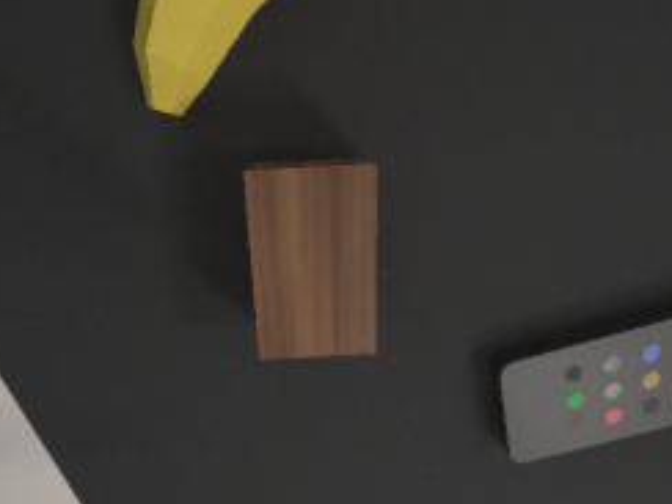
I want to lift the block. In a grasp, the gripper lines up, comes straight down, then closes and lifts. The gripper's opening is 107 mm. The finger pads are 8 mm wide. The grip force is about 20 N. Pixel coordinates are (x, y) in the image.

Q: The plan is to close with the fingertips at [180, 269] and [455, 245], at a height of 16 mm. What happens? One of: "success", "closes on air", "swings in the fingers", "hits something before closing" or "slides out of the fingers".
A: success
